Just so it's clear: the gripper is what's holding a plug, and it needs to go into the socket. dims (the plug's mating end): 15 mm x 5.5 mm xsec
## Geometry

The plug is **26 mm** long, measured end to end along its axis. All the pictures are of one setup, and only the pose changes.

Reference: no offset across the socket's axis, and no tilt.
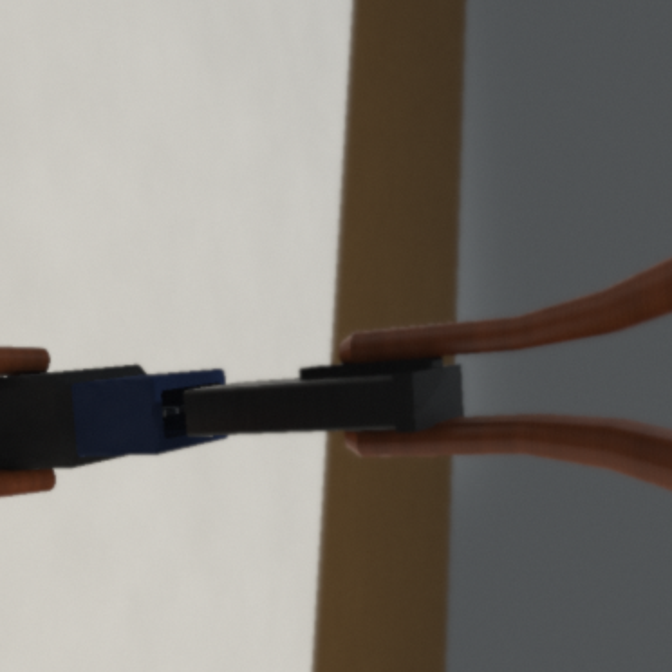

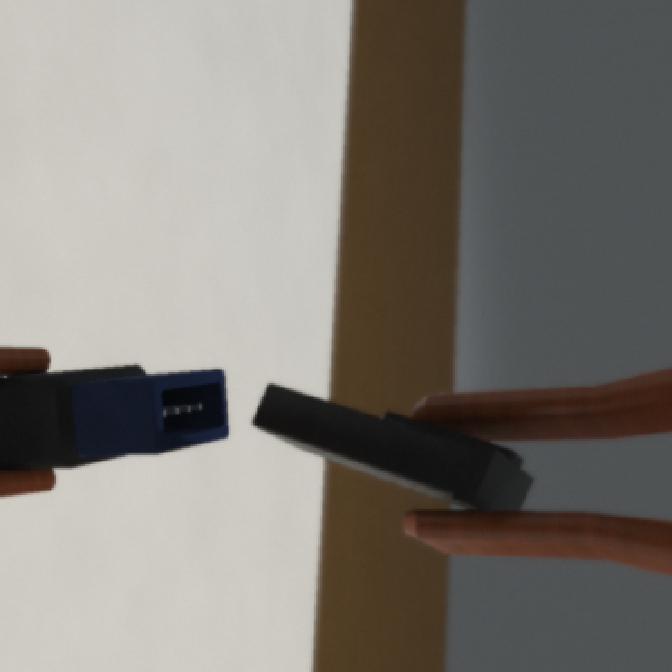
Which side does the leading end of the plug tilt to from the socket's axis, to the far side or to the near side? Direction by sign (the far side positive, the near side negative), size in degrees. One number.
4

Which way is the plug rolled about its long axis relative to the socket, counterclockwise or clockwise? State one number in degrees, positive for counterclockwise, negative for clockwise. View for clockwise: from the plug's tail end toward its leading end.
-18

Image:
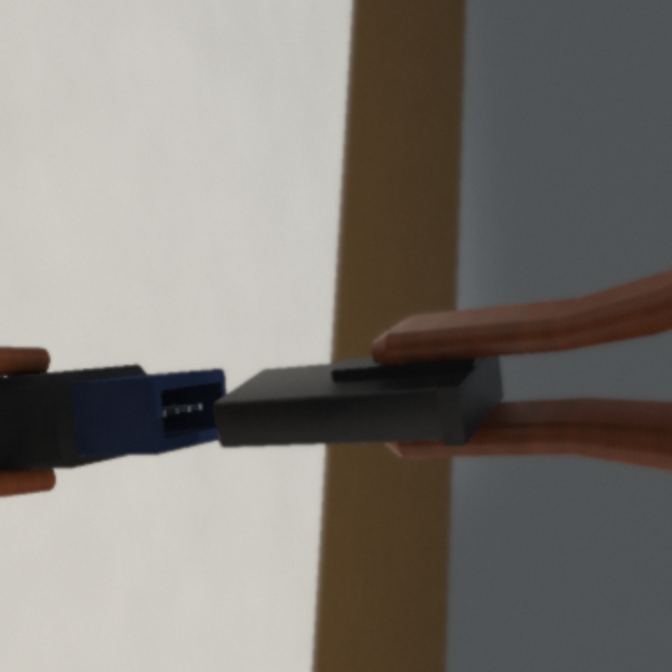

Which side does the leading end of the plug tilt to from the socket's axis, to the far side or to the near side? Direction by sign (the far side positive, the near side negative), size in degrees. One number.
-1

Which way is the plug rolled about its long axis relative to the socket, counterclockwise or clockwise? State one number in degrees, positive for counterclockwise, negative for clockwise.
12
